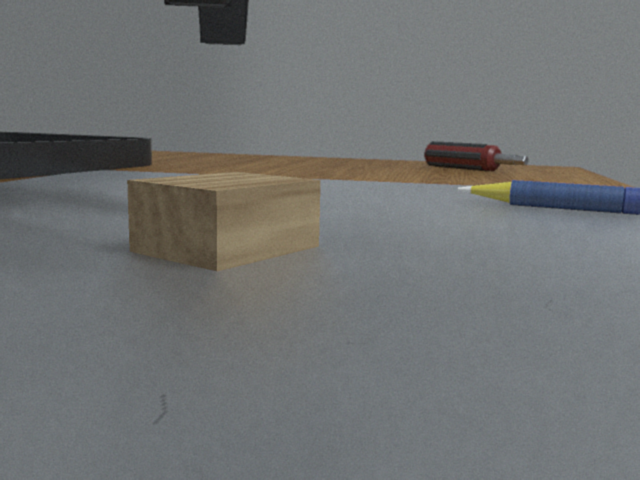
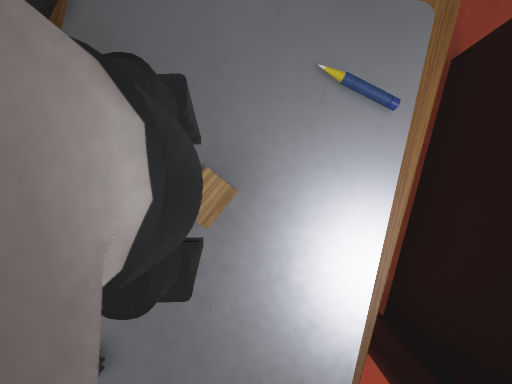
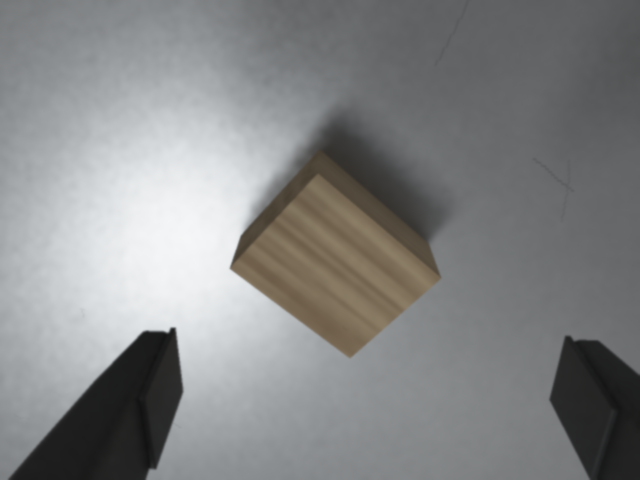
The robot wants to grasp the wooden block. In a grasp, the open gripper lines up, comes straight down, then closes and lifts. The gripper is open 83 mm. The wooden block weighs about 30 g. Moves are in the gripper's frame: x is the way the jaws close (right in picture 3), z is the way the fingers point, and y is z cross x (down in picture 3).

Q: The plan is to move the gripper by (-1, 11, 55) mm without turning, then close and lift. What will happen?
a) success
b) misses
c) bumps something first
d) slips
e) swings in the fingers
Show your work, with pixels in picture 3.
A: Open fingertips: (222, 278) and (483, 284)
Their height above the table: 19 mm
Way in: clear.
The fingers overlap it by 5 mm from their tips.
Width at the pads: 64 mm
Once gripped, the pads press on it head-on.
Weight: about 30 g
Center of mass: (335, 255), 5 mm horizontally from the middle of where it's gripped
The pads can hold that.
Answer: a
